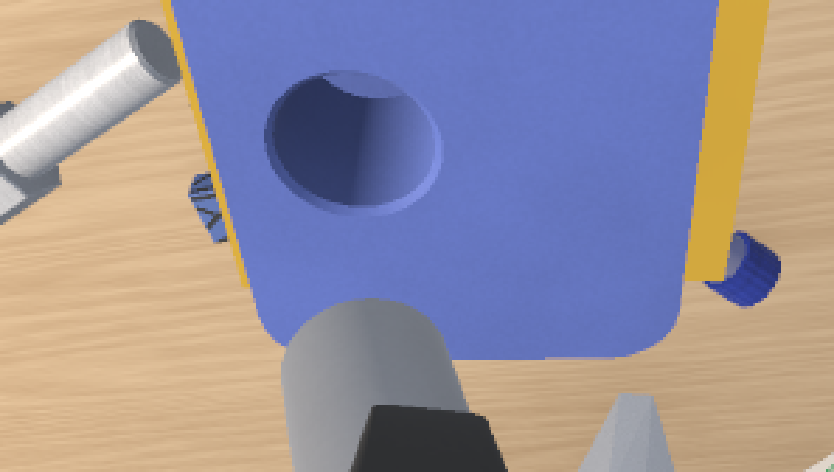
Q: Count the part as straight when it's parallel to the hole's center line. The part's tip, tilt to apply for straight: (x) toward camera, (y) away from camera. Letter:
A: x

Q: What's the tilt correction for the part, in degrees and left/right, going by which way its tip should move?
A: 11.6° right

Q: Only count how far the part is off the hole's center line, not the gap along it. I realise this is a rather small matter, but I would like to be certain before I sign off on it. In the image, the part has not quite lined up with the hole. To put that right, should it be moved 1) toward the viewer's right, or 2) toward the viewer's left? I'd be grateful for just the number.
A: 2

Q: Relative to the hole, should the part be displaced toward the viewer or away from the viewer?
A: Away from the viewer

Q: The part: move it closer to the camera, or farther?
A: Farther

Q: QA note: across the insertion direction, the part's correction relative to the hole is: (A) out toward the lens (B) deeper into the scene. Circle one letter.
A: B
